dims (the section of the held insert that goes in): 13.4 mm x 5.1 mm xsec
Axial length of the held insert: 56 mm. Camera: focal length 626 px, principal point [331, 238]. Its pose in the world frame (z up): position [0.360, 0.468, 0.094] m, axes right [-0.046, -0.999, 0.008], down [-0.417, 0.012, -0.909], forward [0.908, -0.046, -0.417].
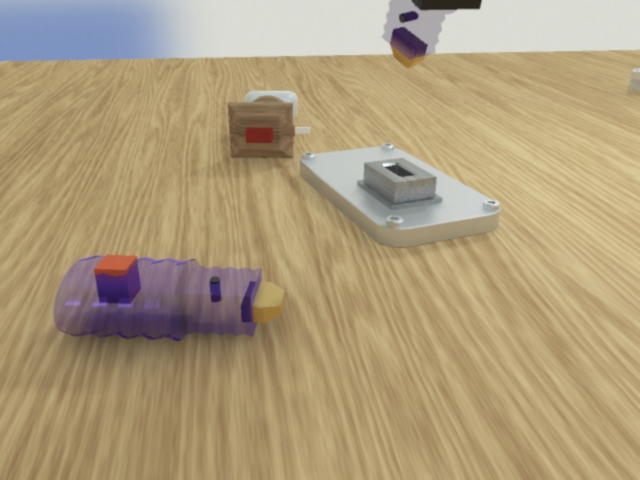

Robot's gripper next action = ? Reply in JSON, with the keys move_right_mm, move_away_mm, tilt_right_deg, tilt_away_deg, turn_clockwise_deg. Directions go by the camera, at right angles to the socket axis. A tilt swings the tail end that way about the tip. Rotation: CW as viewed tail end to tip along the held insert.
{"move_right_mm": 0.5, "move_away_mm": 1.9, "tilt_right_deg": -10, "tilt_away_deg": 21, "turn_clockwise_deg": 14}
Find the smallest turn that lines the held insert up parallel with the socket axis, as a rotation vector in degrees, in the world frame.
[-6, 22, 0]
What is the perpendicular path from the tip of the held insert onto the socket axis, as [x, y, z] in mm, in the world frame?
[1.8, -0.8, 0.0]
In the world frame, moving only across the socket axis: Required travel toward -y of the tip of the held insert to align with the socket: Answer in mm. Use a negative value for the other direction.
0.8
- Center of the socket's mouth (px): [399, 169]
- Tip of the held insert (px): [403, 62]
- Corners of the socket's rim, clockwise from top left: [382, 164], [397, 162], [417, 174], [401, 176]
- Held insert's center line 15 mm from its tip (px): [413, 23]
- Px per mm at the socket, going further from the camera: 0.8
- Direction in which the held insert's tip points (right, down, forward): [-0.14, 0.68, 0.72]
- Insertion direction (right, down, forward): [-0.01, 0.91, 0.42]
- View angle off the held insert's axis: 60.3 degrees
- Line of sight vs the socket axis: 71.8 degrees
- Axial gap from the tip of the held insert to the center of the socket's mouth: 40.9 mm
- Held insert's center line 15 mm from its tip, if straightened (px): [406, 18]
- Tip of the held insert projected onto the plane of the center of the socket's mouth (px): [397, 170]
